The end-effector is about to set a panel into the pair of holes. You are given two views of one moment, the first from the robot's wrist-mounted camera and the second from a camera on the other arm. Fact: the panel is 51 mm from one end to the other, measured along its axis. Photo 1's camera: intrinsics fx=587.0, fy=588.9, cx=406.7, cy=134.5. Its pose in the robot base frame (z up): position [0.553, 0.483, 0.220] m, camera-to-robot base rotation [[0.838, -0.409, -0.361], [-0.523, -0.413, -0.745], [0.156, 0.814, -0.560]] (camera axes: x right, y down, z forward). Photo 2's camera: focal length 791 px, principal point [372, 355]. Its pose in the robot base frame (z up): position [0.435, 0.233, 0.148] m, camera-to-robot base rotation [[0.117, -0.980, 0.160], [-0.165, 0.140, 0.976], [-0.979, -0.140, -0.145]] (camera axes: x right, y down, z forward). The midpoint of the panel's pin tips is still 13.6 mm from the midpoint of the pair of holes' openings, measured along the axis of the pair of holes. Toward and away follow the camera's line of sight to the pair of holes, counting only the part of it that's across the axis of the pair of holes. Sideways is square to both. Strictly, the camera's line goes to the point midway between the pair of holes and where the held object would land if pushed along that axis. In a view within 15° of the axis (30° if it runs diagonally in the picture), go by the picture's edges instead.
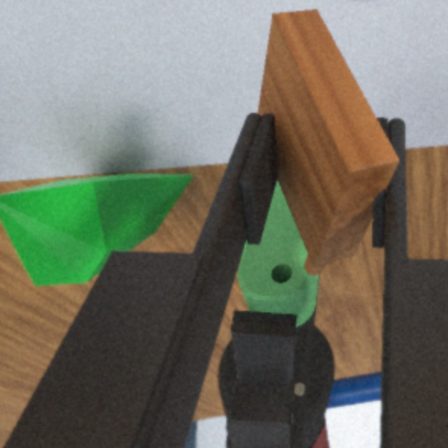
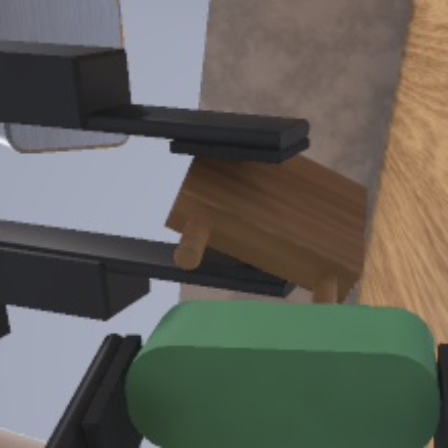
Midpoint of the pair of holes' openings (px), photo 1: [288, 227]
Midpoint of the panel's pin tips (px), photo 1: [293, 219]
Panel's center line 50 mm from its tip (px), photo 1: [331, 82]
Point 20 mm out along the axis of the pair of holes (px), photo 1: [280, 184]
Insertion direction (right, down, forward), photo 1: [-0.05, 0.65, 0.76]
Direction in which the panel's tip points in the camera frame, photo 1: [-0.28, 0.61, 0.74]
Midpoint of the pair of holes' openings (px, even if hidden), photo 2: [277, 339]
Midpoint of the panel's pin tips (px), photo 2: [255, 290]
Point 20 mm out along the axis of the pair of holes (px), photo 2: [291, 296]
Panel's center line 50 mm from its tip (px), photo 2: [284, 167]
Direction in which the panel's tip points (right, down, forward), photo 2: [-0.02, 0.64, -0.77]
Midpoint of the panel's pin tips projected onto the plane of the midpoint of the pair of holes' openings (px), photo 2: [243, 320]
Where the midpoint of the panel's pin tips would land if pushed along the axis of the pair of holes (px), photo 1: [298, 246]

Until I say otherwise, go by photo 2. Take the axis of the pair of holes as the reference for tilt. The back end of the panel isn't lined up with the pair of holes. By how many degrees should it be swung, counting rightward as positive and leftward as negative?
+5°

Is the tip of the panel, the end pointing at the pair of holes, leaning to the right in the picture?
Yes

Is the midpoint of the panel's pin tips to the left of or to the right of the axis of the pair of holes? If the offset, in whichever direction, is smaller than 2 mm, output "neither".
Left

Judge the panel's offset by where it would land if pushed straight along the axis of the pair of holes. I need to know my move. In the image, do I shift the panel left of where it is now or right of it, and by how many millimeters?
Right of it, 6.6 mm

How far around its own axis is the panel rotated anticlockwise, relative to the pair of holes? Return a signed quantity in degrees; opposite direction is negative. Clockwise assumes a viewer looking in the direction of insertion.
27

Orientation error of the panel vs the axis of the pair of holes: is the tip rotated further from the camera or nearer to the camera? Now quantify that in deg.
Further, 13 degrees

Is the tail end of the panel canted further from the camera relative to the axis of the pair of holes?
No

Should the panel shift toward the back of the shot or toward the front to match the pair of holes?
Toward the back

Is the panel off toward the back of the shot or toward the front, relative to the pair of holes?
Toward the front

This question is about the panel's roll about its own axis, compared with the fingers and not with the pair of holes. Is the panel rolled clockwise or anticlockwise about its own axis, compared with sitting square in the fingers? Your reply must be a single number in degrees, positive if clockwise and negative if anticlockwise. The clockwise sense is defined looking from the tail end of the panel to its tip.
-27

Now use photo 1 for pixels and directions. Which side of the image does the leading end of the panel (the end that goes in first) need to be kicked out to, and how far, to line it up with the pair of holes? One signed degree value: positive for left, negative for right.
-13°

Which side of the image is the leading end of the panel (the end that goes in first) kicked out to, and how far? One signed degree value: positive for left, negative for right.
13°
